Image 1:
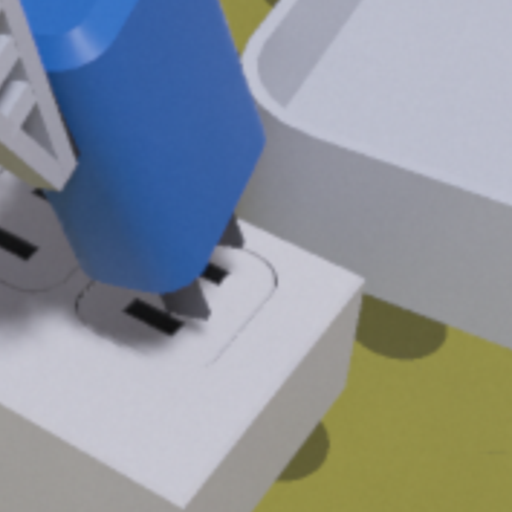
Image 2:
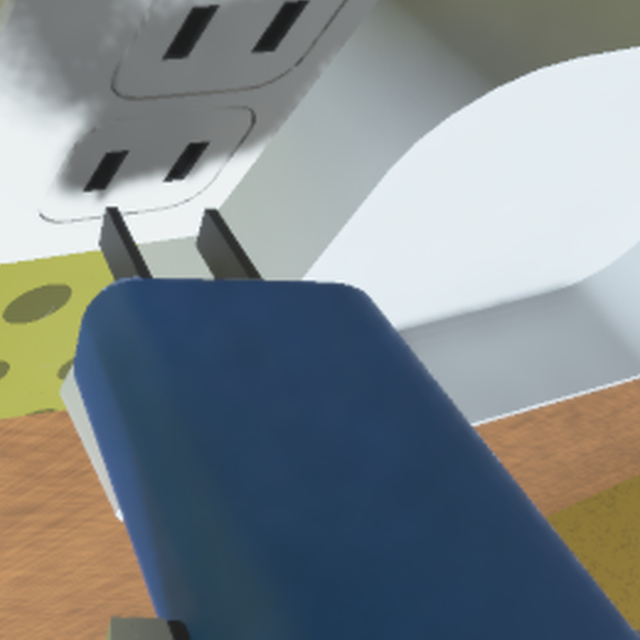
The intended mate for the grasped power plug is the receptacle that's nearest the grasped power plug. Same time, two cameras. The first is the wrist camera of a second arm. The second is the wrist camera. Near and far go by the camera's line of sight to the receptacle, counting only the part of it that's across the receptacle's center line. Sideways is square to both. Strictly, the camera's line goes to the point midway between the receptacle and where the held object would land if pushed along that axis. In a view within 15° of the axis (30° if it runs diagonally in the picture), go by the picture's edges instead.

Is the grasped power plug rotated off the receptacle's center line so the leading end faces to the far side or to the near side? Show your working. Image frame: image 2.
If it were straight, the grasped power plug would be seen about 68° from end-on
It's seen about 47° from end-on
Its back end leans 68 - 47 = 21° to the near side, so its leading end points to the far side
So: Far side
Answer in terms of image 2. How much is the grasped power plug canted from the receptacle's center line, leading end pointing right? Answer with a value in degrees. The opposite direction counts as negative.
3
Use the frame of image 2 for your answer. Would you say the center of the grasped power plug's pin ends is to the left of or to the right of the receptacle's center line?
Left
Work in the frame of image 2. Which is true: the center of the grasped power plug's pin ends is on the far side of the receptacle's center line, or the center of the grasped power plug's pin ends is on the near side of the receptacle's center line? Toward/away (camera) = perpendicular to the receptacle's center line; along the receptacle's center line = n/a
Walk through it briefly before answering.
Image 2: leading end at [155, 224], receptacle at [146, 166]
Image 1: leading end at [207, 278], receptacle at [177, 291]
Let g be the gap along the axis, d the offset away from image 2's camera, and s the offset to the right in image 2
s ≈ -3.2 mm
In image 2 it looks 6.4 mm out along the axis: 0.91 g + 0.42 d + 0.01 s = 6.4
In image 1 it looks 4.0 mm across the axis (right is positive): 0.97 d - 0.24 s = 4.0
Solving: g = 5.5 mm, d = 3.3 mm
So: Far side
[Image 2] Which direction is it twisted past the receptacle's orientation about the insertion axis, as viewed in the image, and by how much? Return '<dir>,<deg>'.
counterclockwise,7
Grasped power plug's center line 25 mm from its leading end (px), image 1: [158, 161]
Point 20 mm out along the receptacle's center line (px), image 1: [188, 187]
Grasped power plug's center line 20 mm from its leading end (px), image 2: [230, 360]
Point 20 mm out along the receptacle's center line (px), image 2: [246, 314]
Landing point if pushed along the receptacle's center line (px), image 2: [131, 188]
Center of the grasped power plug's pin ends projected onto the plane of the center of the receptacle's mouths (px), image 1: [204, 306]
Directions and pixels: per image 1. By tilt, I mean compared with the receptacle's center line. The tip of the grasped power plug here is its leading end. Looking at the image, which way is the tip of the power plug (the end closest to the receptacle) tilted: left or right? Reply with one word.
right
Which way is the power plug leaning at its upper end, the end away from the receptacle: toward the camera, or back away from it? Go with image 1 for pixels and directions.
Toward the camera
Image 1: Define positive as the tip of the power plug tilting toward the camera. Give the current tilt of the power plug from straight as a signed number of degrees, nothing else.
-9
